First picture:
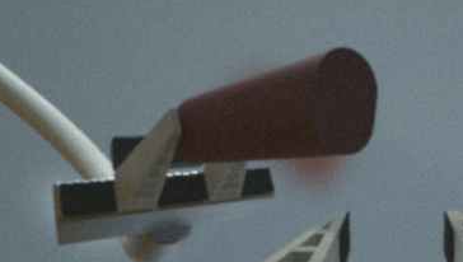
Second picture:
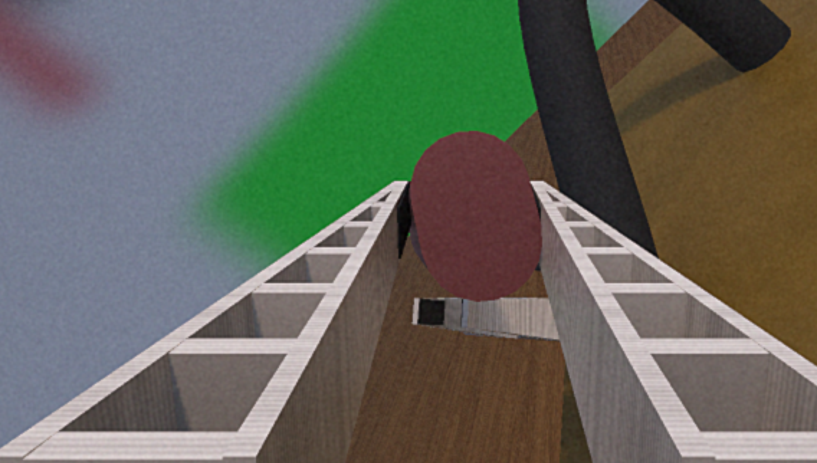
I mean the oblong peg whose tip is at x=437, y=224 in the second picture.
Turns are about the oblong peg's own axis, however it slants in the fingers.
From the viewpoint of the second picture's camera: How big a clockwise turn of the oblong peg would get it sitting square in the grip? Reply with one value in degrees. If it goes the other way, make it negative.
13
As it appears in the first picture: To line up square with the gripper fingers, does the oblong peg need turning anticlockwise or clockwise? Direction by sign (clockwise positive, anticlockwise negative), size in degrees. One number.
-13
